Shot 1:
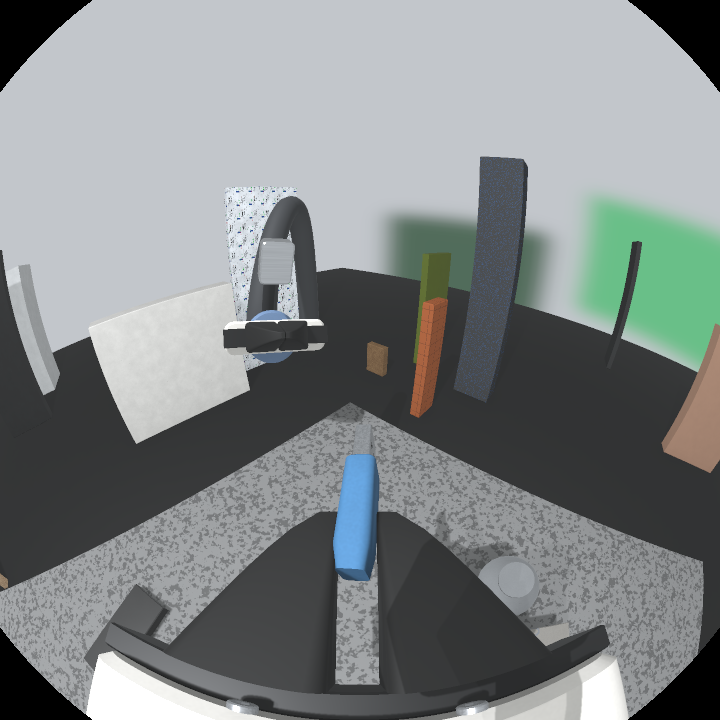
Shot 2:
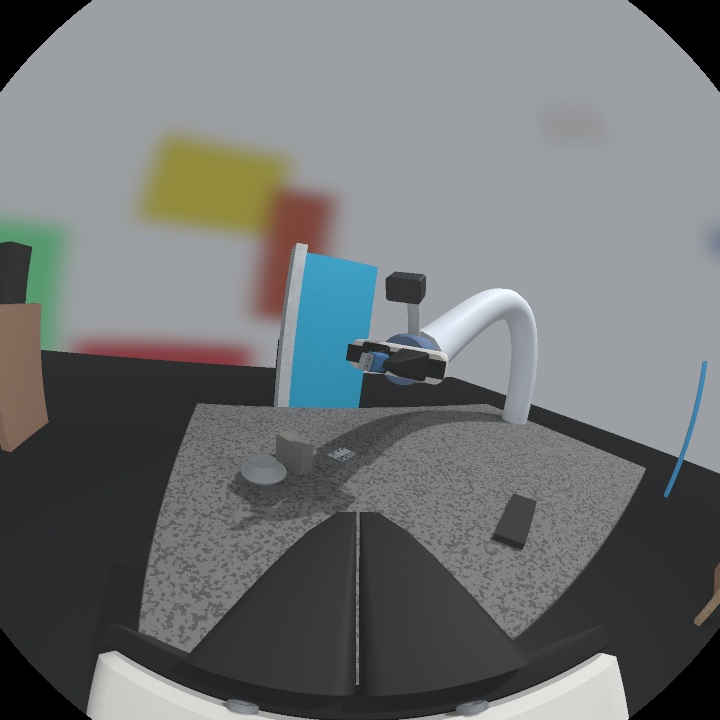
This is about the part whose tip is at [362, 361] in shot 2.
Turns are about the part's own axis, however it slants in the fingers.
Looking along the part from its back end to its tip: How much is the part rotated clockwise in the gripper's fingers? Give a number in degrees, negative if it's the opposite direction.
-8.9
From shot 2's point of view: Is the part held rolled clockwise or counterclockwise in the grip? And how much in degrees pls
clockwise, 8.9°
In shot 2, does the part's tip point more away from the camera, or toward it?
toward
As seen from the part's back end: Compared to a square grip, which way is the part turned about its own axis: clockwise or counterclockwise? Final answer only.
counterclockwise
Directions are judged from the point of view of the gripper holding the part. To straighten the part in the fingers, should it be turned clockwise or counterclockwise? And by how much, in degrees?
clockwise, 8.9°
